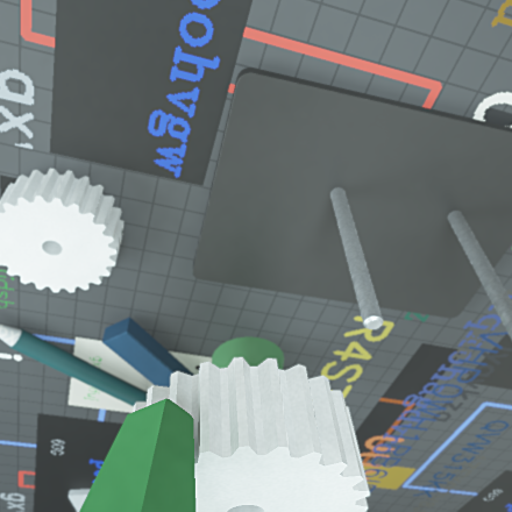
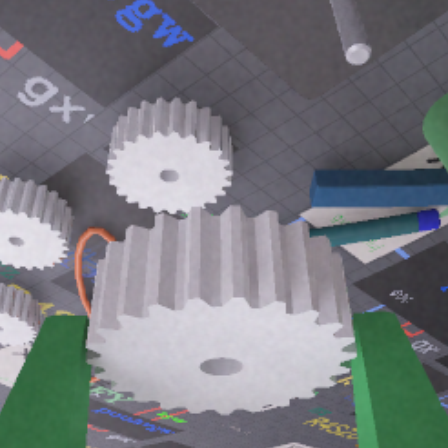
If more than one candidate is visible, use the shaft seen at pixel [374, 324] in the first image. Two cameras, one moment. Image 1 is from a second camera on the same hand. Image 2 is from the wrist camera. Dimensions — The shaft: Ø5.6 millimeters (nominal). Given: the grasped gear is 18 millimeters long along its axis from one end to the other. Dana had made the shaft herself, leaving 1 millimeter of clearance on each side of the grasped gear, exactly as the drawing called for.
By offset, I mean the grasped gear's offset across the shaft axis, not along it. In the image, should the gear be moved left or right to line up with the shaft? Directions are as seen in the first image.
Right

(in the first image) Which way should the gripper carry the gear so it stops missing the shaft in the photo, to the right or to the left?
It should carry it to the right.

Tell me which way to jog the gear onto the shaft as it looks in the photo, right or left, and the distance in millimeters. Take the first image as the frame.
Right, 36.7 millimeters

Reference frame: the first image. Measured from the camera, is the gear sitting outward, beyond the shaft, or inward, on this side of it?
Inward

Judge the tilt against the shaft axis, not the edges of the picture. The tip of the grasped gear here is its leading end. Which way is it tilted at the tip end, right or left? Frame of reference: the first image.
left

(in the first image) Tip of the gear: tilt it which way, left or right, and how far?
3° to the right
